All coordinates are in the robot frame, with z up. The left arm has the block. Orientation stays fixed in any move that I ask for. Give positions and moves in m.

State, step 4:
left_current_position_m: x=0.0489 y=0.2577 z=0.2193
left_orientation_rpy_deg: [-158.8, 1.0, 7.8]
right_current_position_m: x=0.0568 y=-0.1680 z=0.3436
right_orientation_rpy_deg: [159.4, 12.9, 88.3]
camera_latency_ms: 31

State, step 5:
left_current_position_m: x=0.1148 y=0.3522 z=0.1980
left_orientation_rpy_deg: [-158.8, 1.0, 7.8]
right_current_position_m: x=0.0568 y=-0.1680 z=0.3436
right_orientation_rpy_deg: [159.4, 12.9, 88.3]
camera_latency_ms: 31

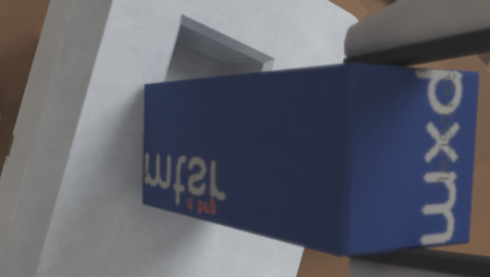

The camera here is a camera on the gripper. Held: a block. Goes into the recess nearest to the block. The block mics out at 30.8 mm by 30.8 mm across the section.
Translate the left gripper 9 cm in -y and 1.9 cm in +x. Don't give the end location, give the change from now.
x=0.0190 y=-0.0900 z=0.0000
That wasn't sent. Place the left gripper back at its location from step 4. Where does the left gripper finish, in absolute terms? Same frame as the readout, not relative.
x=0.0489 y=0.2577 z=0.2193
